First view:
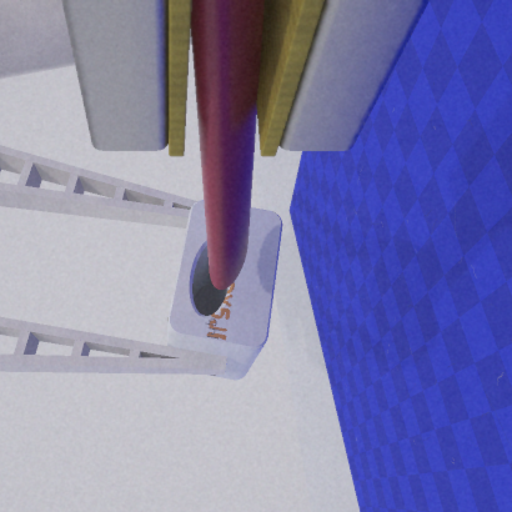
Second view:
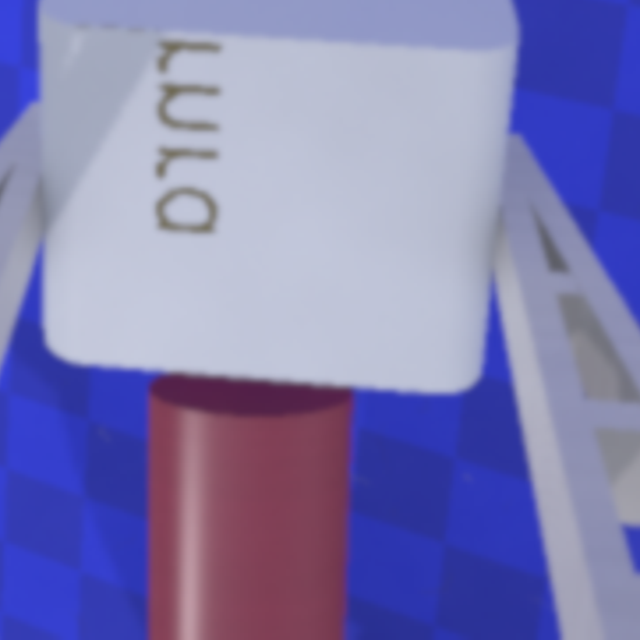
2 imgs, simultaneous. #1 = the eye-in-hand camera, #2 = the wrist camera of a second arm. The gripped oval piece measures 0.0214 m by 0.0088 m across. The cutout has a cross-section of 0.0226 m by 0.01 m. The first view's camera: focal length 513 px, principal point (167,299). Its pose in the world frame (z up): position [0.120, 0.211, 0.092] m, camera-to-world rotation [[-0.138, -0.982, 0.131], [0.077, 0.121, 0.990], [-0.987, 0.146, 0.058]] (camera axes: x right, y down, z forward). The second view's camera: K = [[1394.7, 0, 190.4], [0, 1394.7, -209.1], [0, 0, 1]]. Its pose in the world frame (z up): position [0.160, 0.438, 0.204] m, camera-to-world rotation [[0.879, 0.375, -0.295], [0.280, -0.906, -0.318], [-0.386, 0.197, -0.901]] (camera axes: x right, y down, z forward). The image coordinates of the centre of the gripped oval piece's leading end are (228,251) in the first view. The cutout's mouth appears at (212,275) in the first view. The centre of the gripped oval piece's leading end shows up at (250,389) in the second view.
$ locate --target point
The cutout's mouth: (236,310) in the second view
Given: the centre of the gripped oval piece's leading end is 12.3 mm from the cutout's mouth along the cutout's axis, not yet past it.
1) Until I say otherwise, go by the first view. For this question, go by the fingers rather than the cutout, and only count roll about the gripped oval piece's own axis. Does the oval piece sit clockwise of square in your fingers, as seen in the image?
Yes
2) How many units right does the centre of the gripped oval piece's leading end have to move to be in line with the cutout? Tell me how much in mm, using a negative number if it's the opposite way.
-2.8
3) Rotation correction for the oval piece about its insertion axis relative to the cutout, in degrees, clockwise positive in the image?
-3.6
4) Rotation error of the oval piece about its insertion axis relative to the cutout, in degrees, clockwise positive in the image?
+3.6
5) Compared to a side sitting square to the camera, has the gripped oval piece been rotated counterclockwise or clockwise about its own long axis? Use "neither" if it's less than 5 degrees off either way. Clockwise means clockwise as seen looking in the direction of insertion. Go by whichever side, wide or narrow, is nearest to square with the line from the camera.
Clockwise
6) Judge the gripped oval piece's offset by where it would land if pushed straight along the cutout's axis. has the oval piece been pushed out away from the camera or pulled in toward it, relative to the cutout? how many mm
pushed out away from the camera, 1.8 mm
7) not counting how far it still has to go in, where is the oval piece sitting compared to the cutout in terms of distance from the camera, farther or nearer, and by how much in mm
farther, 1.8 mm
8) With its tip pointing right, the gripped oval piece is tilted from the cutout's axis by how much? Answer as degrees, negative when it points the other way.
6.7
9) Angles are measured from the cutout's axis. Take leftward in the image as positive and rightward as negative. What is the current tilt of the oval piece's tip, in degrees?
-6.7°
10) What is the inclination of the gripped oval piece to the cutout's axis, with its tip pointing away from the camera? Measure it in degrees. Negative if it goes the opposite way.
-1.2
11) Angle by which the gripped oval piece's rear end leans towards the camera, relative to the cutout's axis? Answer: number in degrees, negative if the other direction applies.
-1.2
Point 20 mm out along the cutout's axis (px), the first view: (219,240)
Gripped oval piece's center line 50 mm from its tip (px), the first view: (228,96)
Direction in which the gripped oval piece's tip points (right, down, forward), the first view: [0.11, 0.41, 0.91]
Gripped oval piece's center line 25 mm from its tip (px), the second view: (247,593)
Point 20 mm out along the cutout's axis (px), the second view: (230,467)
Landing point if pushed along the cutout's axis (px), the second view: (254,292)
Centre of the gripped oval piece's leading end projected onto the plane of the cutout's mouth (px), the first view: (223,272)
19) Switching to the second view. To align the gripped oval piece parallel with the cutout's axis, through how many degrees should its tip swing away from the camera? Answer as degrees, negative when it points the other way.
-6.7
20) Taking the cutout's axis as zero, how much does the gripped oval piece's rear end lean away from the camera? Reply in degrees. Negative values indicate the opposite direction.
-6.7
